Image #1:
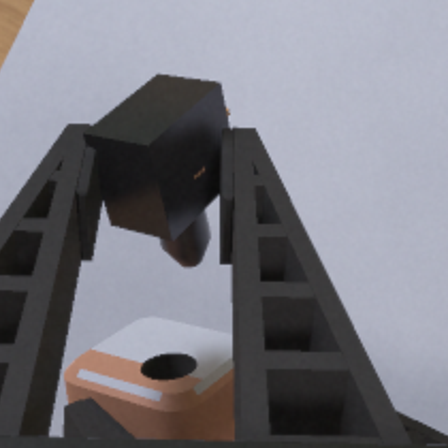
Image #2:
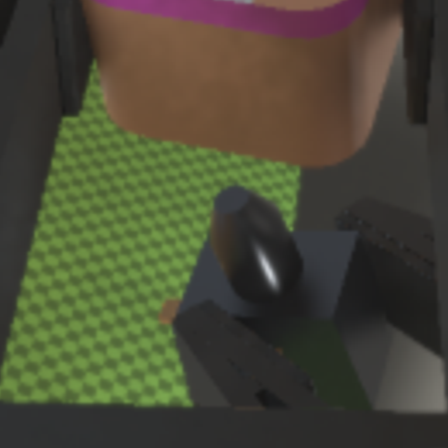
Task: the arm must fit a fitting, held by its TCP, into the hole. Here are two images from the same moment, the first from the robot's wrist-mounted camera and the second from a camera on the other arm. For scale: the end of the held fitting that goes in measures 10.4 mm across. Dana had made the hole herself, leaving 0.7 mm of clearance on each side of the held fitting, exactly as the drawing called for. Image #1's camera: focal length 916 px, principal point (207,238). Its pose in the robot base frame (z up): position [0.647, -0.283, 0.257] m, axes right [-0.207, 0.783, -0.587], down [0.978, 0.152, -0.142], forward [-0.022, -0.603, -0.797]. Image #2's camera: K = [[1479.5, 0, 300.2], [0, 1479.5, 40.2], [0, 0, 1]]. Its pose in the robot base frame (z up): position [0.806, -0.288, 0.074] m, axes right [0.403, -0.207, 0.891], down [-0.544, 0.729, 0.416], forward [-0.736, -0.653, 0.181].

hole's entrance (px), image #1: (168,366)
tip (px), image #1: (191,260)
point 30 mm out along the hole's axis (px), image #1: (153,230)
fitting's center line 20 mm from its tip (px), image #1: (170,178)
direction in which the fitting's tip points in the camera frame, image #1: [0.18, 0.80, 0.58]
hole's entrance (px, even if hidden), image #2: (286,92)
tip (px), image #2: (231,198)
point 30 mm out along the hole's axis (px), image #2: (298,236)
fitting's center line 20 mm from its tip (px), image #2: (278,295)
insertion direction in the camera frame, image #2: [-0.05, -0.67, -0.74]
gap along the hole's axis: 21.0 mm
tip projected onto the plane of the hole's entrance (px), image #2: (217,95)
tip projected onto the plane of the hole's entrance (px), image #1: (199,352)

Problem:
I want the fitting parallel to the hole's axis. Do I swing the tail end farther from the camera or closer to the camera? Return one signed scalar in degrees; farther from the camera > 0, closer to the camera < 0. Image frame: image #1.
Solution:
+15

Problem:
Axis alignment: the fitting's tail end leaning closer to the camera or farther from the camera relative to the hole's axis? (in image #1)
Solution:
closer

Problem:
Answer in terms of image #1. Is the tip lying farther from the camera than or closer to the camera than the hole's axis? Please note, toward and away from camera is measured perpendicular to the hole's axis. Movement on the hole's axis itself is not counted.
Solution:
farther

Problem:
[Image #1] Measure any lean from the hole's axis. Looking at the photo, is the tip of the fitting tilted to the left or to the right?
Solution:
To the right.

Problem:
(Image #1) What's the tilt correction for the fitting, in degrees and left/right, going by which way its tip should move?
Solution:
7° left

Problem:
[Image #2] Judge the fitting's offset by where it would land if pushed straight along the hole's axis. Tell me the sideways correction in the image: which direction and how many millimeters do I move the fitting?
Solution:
Right, 8.3 mm

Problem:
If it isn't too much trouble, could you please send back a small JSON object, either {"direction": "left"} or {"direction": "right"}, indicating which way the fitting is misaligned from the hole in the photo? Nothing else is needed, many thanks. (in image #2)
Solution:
{"direction": "left"}
